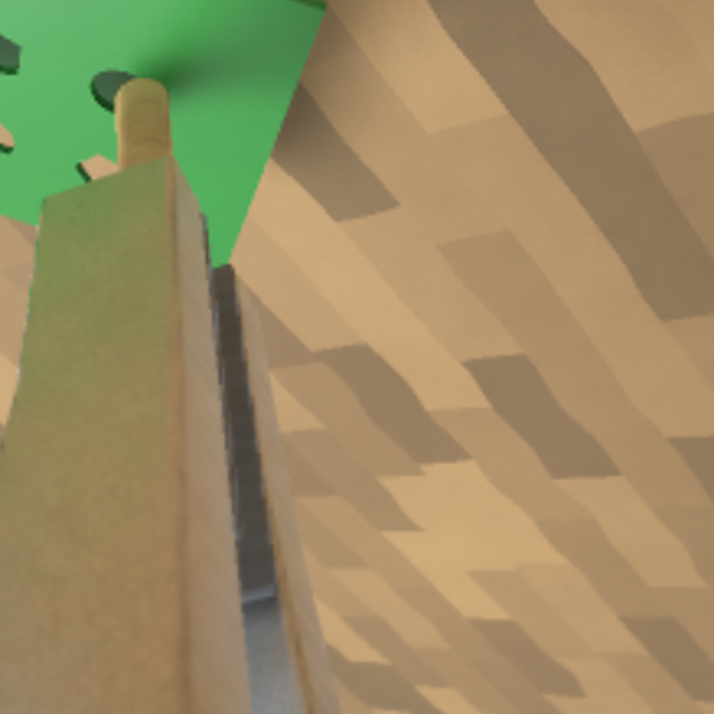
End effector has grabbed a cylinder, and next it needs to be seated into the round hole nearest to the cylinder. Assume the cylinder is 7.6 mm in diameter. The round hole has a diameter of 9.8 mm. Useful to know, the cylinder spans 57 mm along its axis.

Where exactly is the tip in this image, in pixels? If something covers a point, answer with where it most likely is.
(142, 95)

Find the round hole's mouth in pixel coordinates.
(121, 94)

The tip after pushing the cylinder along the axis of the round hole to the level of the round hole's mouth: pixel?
(144, 90)

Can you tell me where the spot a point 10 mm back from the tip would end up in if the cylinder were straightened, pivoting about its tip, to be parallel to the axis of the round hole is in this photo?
(122, 147)

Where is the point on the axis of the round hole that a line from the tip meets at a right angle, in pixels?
(119, 99)

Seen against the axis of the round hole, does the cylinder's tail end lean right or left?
right

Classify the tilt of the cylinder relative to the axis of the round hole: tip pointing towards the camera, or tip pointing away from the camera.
away

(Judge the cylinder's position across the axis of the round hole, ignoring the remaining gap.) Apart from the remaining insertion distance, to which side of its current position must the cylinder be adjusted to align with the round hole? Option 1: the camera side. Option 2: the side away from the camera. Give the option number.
2

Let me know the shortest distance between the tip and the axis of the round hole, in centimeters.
0.40 cm

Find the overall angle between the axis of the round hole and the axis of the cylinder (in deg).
20.6 degrees
